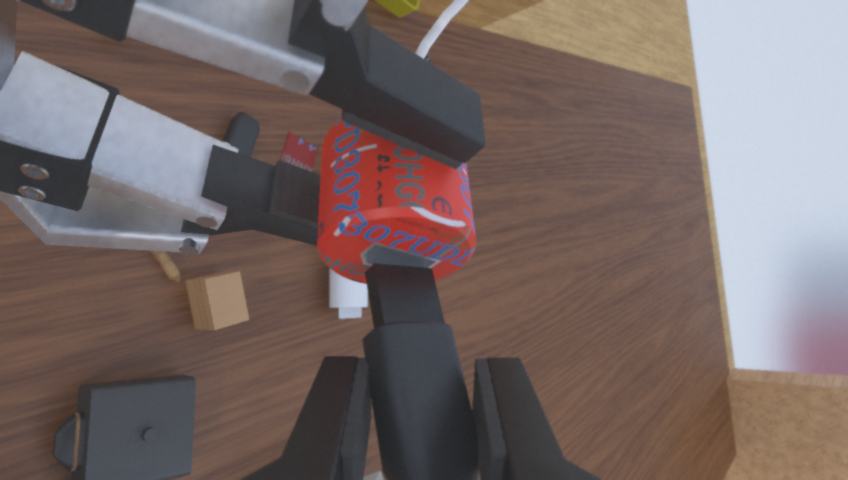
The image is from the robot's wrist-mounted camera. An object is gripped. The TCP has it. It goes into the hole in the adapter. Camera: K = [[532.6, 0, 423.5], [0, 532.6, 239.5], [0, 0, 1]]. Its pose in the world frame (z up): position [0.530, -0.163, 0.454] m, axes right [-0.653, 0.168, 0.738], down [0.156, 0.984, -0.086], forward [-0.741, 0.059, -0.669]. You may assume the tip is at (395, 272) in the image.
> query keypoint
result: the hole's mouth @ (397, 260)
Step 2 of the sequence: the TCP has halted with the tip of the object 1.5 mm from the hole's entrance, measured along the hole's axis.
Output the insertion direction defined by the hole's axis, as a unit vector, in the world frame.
[-0.46, -0.83, -0.30]
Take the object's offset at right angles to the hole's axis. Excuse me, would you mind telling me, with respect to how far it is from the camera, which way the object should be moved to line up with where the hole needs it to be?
Nearer the camera
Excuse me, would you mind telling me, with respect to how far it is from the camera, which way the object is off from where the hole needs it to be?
Too far from the camera
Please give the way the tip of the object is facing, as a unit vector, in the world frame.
[-0.34, -0.86, -0.38]
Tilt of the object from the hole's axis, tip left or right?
left
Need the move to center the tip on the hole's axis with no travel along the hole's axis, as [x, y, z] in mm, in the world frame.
[1.1, -1.3, 1.9]
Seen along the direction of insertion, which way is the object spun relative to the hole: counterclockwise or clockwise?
It's spun counterclockwise.
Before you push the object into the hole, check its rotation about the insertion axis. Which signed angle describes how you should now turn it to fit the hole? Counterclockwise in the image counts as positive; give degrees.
-3°
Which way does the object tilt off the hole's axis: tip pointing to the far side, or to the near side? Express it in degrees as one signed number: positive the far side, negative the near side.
-2
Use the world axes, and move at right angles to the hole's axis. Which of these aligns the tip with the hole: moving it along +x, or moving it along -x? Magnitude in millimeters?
1.1 mm +x
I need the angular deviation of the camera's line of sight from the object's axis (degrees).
66
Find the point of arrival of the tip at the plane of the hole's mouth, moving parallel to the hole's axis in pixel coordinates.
(395, 266)
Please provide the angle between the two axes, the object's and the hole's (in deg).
8
